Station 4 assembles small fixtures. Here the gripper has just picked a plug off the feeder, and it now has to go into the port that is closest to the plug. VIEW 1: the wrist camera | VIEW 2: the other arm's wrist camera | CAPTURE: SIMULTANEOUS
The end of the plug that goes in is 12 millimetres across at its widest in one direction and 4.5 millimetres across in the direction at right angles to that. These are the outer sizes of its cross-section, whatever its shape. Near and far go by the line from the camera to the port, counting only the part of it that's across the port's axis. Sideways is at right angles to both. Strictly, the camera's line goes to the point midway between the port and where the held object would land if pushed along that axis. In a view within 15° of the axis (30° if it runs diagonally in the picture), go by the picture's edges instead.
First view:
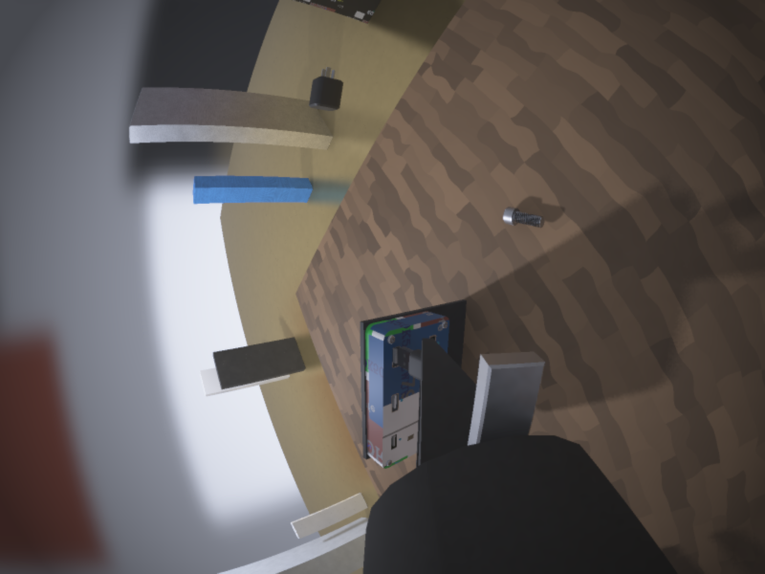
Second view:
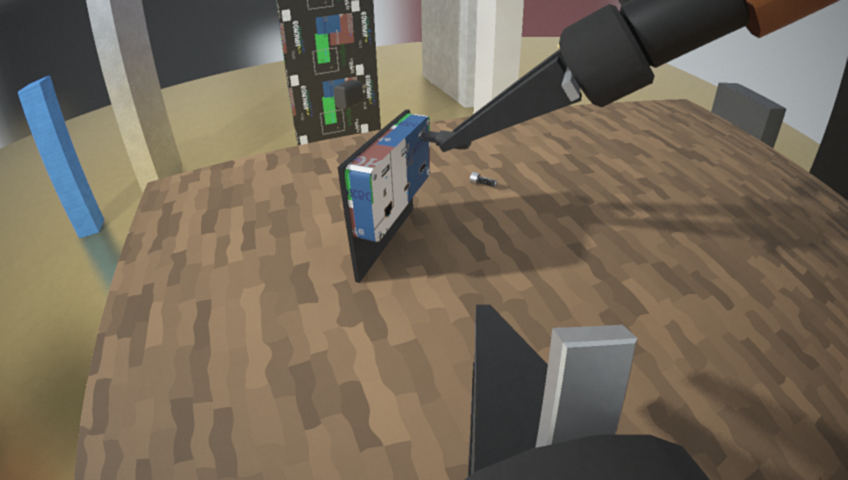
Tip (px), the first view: [401, 356]
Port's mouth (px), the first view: [396, 356]
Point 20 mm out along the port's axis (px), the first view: [418, 367]
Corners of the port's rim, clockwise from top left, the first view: [393, 348], [399, 346], [399, 365], [392, 367]
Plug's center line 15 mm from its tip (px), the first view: [418, 363]
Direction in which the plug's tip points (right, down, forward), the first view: [-0.61, -0.15, 0.78]
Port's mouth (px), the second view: [421, 133]
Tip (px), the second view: [424, 135]
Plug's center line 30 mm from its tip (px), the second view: [460, 141]
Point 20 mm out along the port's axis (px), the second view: [445, 136]
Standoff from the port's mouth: 2 mm
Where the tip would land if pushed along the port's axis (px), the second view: [422, 135]
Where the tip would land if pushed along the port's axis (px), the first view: [398, 355]

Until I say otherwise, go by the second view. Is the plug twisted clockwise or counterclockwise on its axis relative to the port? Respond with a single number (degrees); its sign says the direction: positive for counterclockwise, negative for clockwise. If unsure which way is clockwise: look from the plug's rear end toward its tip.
0.0

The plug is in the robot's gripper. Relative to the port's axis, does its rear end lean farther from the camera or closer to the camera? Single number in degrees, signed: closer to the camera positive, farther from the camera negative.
0.0
